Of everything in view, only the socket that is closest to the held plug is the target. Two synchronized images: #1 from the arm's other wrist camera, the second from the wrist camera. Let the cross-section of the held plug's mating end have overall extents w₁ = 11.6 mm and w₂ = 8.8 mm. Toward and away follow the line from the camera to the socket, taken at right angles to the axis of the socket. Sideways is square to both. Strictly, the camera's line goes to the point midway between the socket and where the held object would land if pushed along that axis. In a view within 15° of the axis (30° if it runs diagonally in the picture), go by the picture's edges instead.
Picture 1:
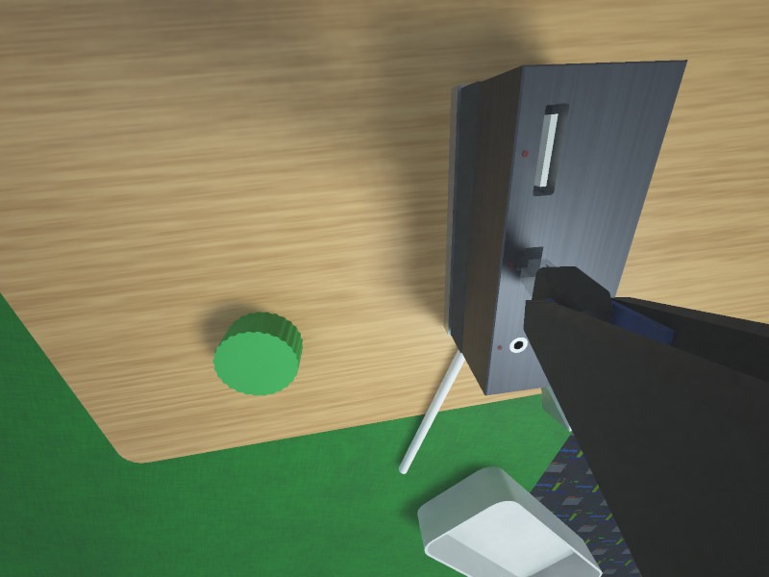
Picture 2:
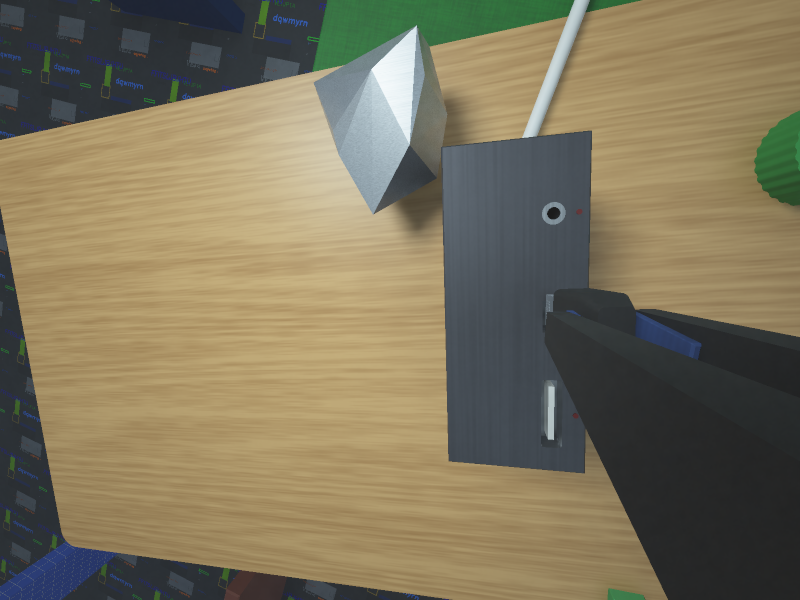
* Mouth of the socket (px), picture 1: (532, 262)
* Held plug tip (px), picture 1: (535, 273)
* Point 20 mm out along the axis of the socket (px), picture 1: (565, 285)
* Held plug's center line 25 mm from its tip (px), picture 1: (567, 306)
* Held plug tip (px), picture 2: (554, 309)
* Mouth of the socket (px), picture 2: (552, 317)
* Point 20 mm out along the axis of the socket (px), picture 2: (567, 327)
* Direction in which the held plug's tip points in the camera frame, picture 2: [0.04, -0.11, 0.99]
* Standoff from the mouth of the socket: 3.0 mm
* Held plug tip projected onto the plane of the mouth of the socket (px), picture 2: (552, 308)
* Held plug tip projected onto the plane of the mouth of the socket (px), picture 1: (530, 270)
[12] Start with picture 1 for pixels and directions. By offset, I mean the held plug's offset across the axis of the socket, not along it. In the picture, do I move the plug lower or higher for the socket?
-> Move it higher in the picture.
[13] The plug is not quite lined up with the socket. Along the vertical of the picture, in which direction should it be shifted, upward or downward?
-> Upward
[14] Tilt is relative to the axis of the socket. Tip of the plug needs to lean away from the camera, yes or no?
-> No
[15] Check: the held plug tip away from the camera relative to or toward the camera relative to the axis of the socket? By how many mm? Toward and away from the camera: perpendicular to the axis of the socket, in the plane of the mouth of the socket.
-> Away, 1.9 mm
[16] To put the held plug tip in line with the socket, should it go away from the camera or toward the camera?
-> Toward
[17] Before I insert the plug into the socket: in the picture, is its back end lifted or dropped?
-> Dropped
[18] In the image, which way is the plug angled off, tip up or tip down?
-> Tip up
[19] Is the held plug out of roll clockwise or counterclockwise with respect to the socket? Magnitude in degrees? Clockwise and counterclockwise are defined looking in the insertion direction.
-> 0.0 deg
